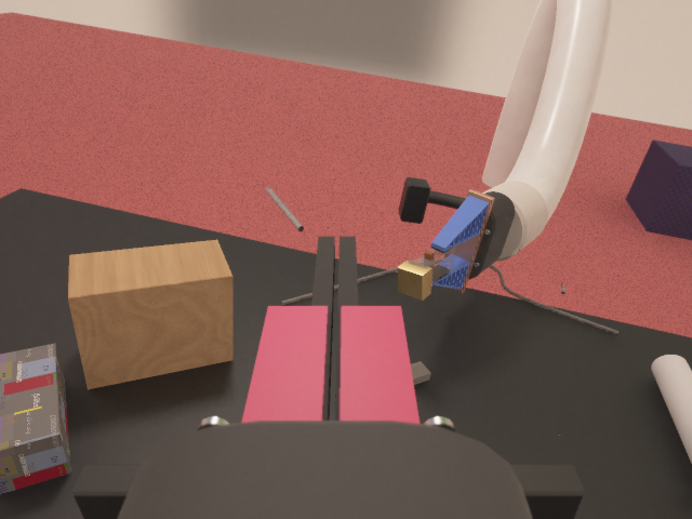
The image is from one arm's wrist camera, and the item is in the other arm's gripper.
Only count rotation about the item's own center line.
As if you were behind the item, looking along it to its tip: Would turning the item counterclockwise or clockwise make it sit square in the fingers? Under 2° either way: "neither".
Counterclockwise
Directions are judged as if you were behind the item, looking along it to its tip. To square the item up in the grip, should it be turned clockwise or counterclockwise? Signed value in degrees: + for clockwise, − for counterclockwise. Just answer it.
-9
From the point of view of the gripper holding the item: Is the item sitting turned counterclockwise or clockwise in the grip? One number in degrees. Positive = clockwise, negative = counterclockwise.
9
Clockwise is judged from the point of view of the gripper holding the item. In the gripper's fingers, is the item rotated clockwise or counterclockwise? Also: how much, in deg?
Clockwise, 9°
